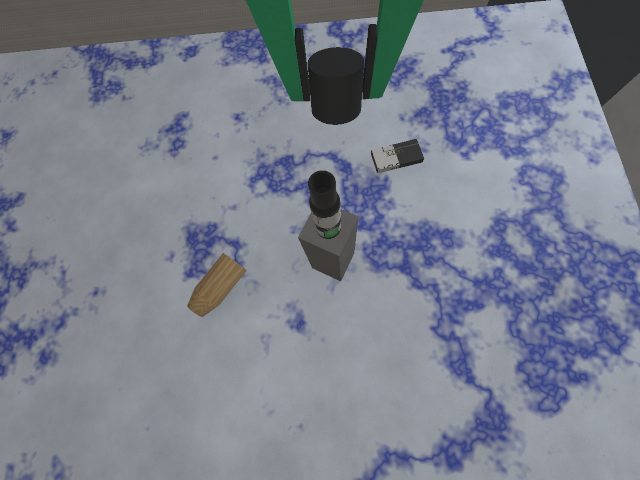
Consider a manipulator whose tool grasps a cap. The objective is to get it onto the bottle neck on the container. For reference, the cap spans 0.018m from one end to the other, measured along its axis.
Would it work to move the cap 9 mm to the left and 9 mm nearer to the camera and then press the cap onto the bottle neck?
No. Swing the cap's back end 2 deg to the left and 16 deg nearer to the camera, pivoting on its bottom. Then make that move, and slide it straight on.
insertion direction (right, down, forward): [0.07, 0.30, 0.95]
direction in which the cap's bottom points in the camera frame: [0.05, 0.55, 0.84]
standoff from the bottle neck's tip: 39 mm
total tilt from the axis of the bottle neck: 16 deg
